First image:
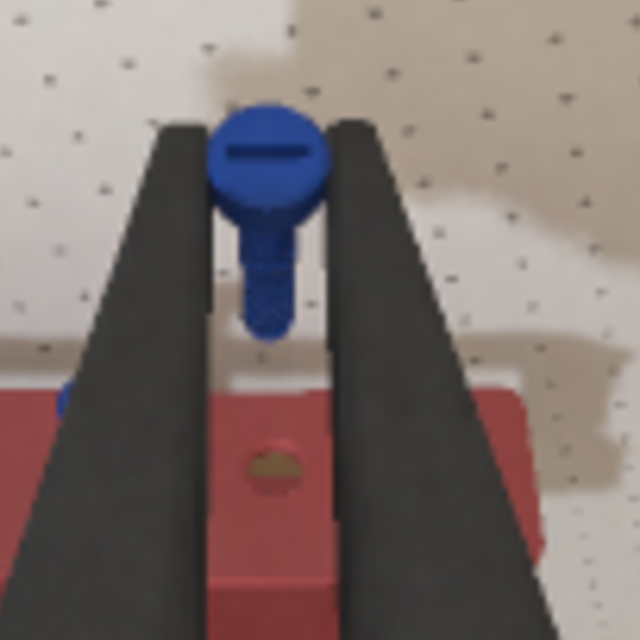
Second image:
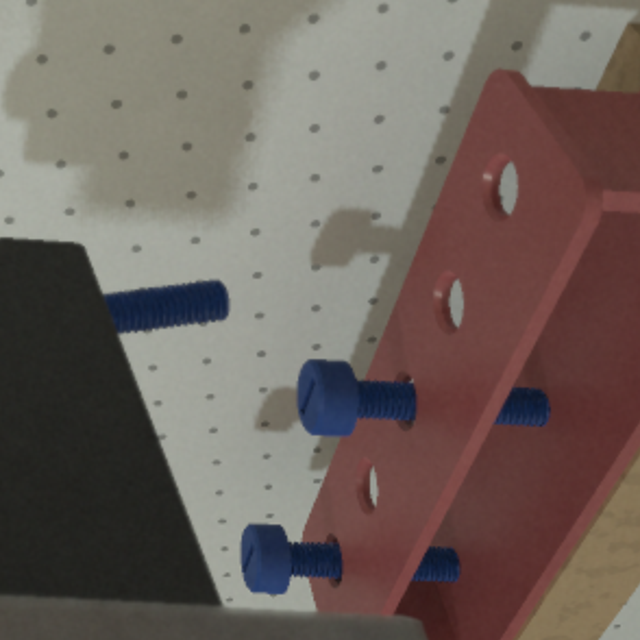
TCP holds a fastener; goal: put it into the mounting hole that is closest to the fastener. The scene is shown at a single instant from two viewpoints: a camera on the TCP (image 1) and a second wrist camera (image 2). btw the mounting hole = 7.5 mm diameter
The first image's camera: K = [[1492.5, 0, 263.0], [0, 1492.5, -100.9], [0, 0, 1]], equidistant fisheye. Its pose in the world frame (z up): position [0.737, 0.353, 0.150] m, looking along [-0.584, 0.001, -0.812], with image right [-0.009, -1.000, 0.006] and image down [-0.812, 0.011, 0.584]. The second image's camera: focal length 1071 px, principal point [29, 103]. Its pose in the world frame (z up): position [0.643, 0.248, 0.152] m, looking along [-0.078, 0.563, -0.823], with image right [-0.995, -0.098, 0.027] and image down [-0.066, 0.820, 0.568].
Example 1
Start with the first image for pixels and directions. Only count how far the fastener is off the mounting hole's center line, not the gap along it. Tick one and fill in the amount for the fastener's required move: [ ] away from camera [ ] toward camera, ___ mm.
Away from camera, 1.1 mm
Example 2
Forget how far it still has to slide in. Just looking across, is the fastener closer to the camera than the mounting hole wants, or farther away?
closer
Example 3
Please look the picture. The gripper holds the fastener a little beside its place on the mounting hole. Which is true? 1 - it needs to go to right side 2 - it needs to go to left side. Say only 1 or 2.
1
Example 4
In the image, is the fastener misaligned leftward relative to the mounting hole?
Yes
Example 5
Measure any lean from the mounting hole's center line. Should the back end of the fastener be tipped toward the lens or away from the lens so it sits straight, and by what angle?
Away from the lens, 14°
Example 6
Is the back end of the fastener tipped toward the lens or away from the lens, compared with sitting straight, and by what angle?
Toward the lens, 14°
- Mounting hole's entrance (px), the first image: [275, 467]
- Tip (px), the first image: [268, 319]
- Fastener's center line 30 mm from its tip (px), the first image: [267, 191]
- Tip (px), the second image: [221, 299]
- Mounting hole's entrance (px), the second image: [448, 302]
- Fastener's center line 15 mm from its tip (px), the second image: [121, 312]
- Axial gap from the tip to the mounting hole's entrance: 33.4 mm
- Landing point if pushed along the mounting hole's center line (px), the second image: [449, 311]
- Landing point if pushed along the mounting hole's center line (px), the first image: [270, 474]
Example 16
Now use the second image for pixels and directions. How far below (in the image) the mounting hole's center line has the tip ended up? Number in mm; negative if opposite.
1.3
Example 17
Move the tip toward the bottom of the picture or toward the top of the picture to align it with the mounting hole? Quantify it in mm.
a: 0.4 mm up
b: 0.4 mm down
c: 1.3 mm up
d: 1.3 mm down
c
